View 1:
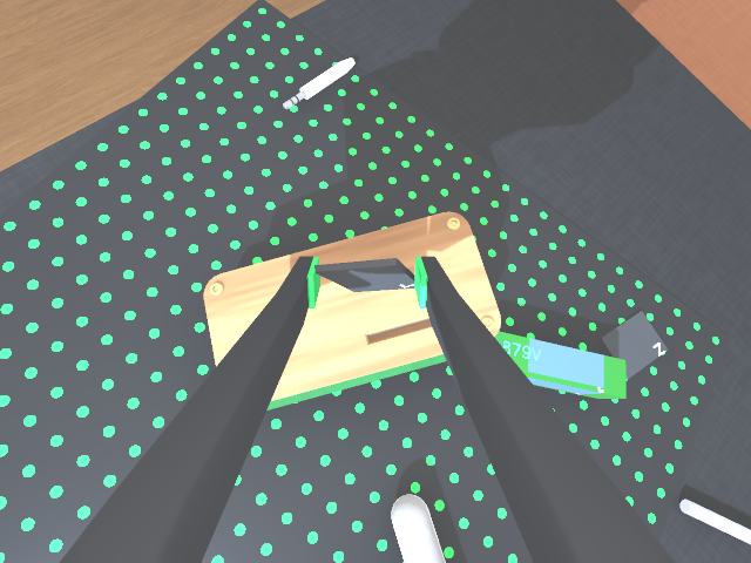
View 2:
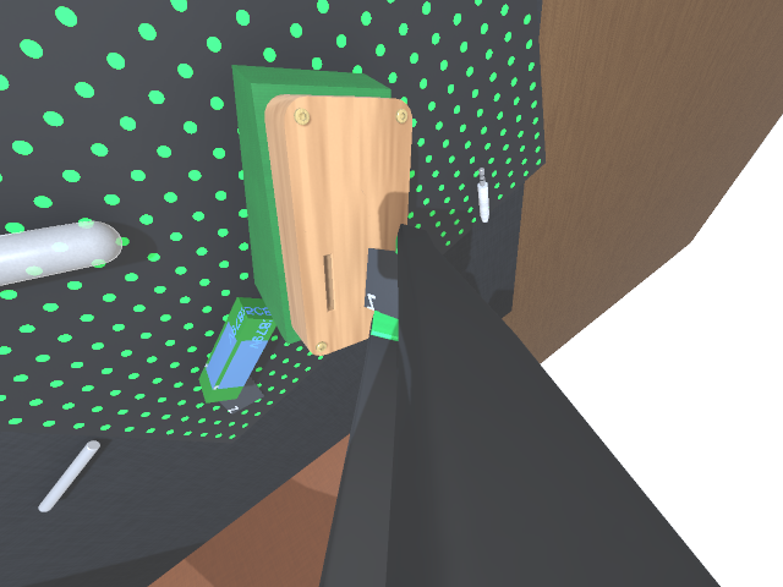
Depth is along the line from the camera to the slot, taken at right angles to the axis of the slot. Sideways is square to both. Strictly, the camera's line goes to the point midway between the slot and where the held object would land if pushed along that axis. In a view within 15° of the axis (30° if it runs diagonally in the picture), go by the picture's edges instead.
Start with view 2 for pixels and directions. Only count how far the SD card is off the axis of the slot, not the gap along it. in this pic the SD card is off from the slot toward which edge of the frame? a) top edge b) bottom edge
a

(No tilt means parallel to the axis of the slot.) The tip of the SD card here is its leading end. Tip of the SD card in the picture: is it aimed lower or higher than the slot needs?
lower

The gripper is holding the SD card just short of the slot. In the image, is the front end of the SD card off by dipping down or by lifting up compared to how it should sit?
down

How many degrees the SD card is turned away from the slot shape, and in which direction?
15° clockwise

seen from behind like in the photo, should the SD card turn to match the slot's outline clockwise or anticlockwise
anticlockwise

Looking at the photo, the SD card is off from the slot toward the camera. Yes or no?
No

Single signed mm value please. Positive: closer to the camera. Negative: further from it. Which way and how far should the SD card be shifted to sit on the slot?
9

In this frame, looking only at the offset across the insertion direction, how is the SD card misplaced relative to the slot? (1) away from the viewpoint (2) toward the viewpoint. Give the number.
1

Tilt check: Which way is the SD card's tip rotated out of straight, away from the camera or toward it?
The tip is rotated 9° away from the camera.

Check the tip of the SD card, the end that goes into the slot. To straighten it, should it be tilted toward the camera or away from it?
Toward the camera
